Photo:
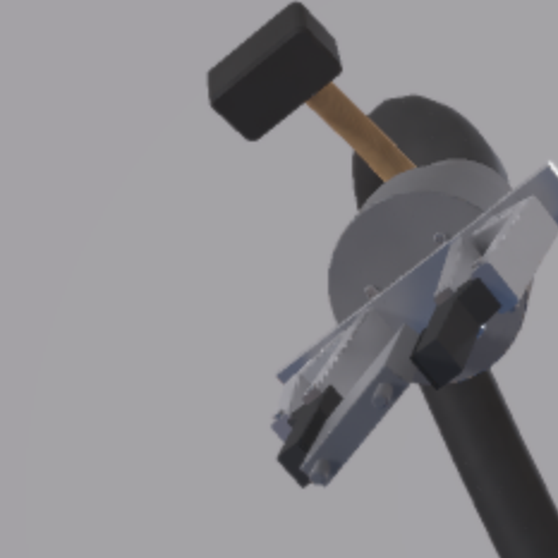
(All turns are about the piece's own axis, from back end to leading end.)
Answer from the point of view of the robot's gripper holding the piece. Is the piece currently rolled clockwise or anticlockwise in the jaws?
clockwise
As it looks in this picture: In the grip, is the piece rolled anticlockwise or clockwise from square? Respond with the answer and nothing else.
anticlockwise
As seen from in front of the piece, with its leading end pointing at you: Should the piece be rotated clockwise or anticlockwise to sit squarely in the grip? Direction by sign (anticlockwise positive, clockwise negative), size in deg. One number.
-13.2
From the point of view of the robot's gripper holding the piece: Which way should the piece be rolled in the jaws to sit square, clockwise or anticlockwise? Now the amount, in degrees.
anticlockwise, 13.2 deg
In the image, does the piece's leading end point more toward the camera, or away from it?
toward
